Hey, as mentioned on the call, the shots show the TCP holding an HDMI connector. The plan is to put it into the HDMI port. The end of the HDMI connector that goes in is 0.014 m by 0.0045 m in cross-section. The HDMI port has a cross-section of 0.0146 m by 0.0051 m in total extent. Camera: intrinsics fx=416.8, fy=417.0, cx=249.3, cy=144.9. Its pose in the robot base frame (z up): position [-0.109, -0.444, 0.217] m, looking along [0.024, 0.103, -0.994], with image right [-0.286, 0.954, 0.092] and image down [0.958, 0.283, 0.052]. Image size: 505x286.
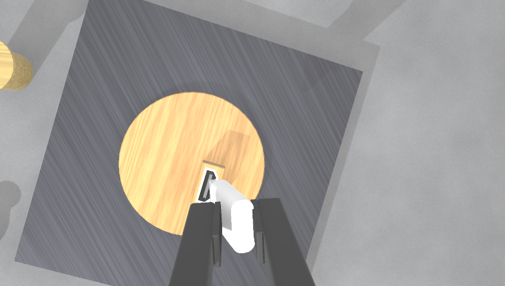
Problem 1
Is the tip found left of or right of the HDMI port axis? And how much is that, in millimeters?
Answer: Right, 3 mm
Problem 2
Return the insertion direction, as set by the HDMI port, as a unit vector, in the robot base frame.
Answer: [0.00, 0.00, -1.00]
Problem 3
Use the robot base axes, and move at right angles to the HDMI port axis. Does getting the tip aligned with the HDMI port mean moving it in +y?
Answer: No
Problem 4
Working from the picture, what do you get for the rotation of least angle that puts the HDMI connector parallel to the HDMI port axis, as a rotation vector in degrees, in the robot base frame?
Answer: [14, -1, 0]
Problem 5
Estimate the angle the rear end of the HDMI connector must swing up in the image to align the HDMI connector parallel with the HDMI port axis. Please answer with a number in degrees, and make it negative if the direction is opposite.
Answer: 5
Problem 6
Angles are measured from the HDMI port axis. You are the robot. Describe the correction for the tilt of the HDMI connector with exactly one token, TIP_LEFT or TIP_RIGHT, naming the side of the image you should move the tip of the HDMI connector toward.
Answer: TIP_RIGHT
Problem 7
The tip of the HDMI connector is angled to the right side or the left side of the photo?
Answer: It is angled to the left side.
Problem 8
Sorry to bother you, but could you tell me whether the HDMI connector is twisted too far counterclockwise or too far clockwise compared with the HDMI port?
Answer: Counterclockwise
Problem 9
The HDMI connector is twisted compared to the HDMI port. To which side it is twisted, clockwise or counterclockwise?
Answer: Counterclockwise
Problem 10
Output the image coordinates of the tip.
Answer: (215, 196)
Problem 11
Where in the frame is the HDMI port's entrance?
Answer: (207, 186)
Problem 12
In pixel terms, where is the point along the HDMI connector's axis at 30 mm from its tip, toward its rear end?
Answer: (235, 218)
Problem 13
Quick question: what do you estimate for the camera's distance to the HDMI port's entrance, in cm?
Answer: 19.4 cm
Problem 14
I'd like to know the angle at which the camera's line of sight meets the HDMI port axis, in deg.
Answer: 9°
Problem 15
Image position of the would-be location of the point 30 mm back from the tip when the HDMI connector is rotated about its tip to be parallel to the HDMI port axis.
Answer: (215, 211)
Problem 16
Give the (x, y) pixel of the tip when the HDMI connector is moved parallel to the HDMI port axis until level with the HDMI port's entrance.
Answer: (214, 187)
